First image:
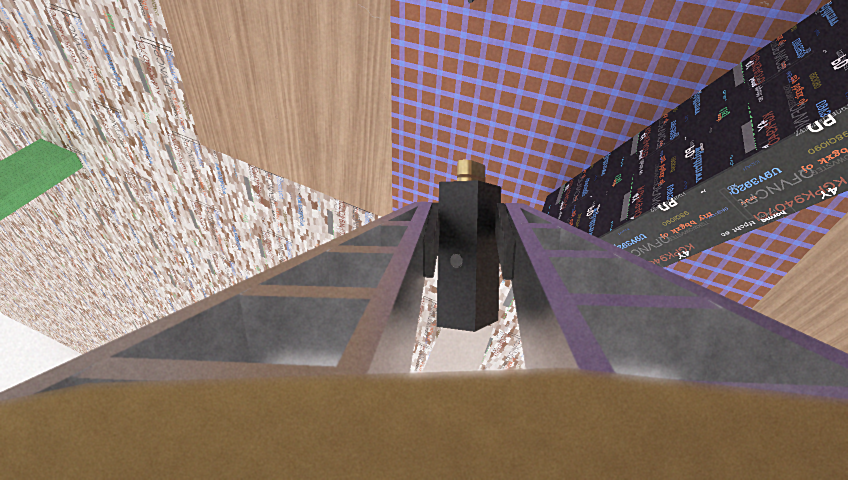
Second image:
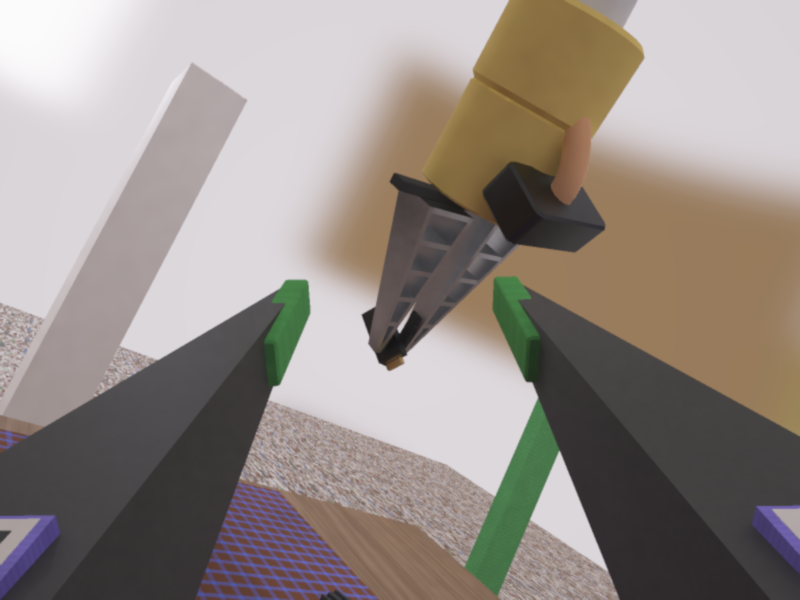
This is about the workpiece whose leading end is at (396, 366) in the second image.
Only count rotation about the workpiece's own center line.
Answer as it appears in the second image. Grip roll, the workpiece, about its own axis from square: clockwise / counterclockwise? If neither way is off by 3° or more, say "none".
clockwise
